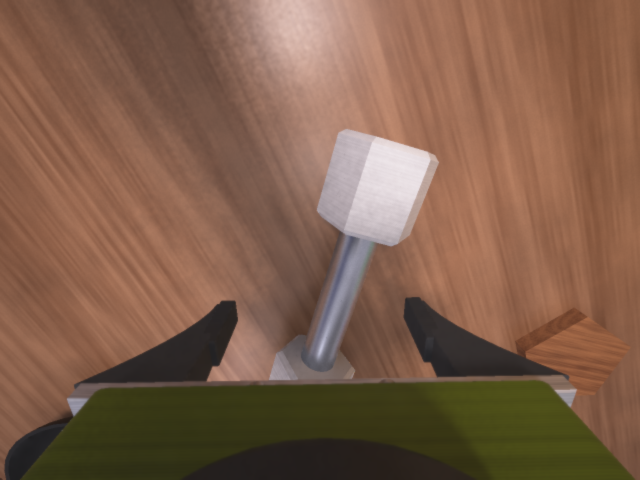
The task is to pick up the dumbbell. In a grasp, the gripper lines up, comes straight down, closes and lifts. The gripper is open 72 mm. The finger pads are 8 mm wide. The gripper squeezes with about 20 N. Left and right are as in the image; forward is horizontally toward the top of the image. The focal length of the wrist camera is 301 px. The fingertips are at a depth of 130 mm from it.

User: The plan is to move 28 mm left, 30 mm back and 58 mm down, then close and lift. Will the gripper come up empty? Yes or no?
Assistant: Yes
